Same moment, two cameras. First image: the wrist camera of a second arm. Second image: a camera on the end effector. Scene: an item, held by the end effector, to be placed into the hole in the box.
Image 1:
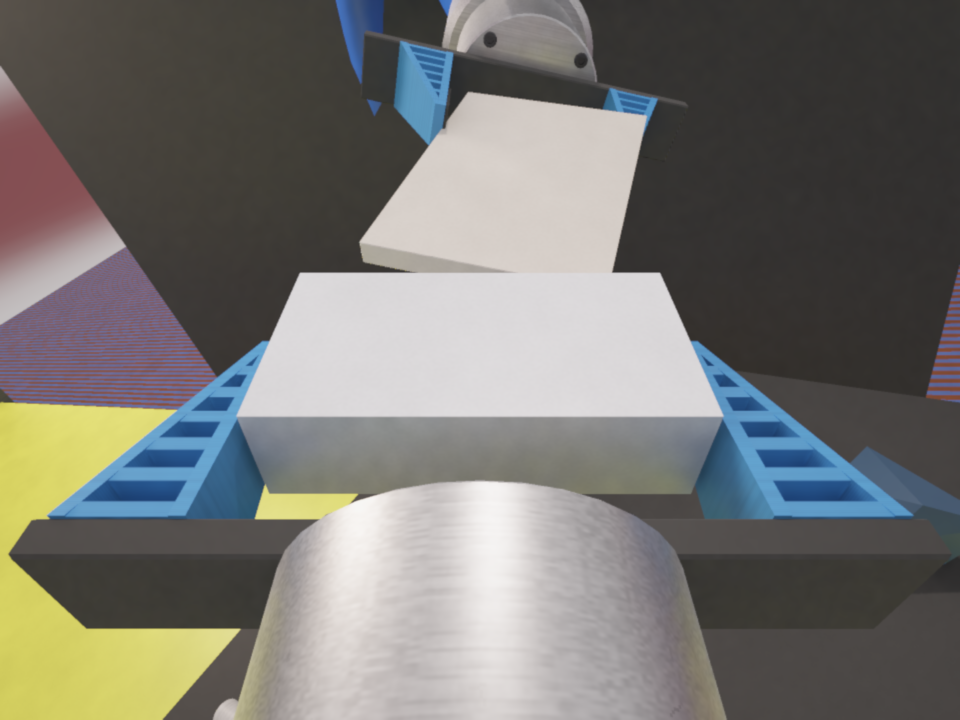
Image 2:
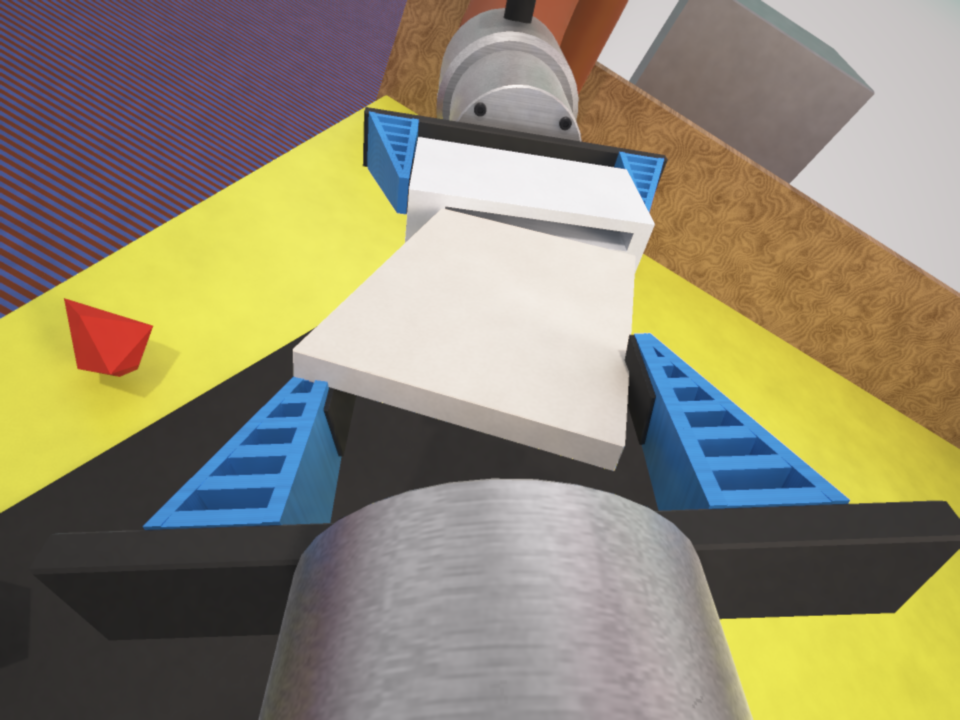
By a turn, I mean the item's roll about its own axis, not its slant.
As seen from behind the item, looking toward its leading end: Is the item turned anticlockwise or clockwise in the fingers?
clockwise
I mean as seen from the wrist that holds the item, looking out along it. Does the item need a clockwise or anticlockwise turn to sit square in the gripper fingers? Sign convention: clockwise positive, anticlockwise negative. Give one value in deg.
-11.7
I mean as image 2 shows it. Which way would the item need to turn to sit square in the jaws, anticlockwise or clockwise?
anticlockwise
